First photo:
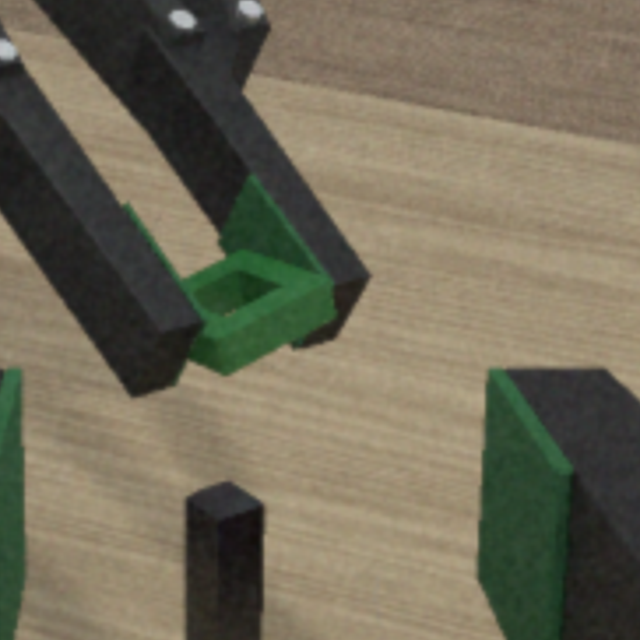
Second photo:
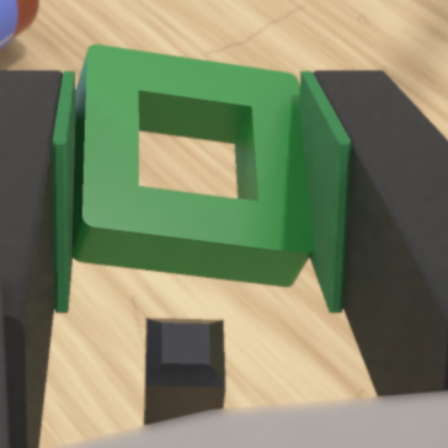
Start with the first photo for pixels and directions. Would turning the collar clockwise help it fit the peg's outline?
Yes.

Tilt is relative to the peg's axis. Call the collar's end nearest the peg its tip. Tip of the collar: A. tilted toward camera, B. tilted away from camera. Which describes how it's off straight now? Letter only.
B

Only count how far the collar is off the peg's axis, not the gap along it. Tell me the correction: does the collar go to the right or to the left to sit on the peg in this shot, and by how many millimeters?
To the left, 1.9 millimeters

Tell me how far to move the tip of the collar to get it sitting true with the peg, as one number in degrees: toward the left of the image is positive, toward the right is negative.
12°

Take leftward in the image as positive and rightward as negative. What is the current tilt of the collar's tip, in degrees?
-12°
